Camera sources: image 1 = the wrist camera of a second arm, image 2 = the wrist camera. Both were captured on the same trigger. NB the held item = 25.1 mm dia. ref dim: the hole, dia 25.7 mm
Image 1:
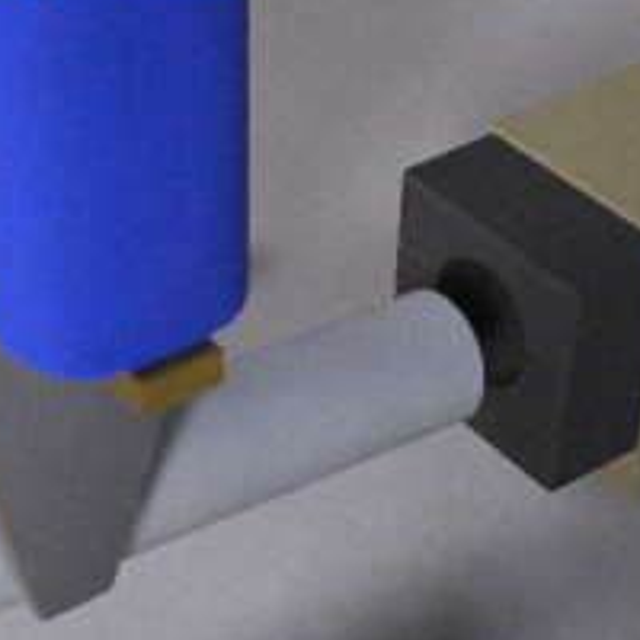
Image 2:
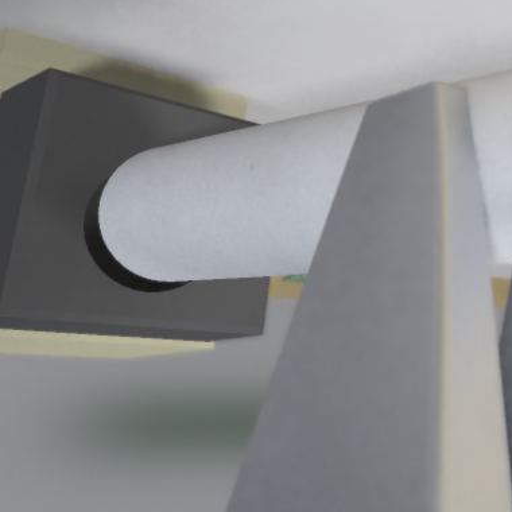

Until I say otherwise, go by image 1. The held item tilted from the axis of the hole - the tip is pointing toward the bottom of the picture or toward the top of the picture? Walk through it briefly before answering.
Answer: Tip at (437, 356)
50 mm back along its center line: (210, 445)
If it were straight, that would be at (210, 462)
The difference has a component of 15.5 px toward the top of the picture
At about 5.86 px/mm, that's 15.5 / 5.86 = 2.6 mm
Its back end leans asin(2.6 / 50) = 3° that way, so its tip points toward the bottom of the picture
Answer: down
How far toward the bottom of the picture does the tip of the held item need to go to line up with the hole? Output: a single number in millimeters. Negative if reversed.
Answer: -2.4
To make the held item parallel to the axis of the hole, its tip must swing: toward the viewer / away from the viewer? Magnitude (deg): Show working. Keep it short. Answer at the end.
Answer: If it were straight, the held item would be seen about 58° from end-on
It's seen about 55° from end-on
Its back end leans 58 - 55 = 3° toward the viewer, so its tip points away from the viewer
Answer: 3 deg toward
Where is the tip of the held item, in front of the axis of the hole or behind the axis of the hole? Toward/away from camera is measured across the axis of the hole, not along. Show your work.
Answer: Image 1: tip at (437, 356), hole at (479, 322)
Image 2: tip at (173, 213), hole at (156, 226)
Let g be the gap along the axis, d the offset away from image 1's camera, and s the offset downward in image 1
s ≈ 2.4 mm
In image 1 it looks 9.2 mm out along the axis: 0.83 g + 0.56 d = 9.2
In image 2 it looks 3.2 mm out along the axis: 0.45 g + 0.83 d - 0.33 s = 3.2
Solving: g = 12.4 mm, d = -1.9 mm
Answer: in front
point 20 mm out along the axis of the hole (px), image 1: (394, 361)
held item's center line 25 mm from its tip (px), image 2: (246, 203)
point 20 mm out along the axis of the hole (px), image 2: (210, 212)
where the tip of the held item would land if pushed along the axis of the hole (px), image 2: (140, 222)
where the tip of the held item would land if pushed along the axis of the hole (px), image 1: (489, 332)
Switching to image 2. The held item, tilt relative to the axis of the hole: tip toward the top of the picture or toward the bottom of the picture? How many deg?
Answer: 4 deg up
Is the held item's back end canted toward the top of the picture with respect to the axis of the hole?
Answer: no
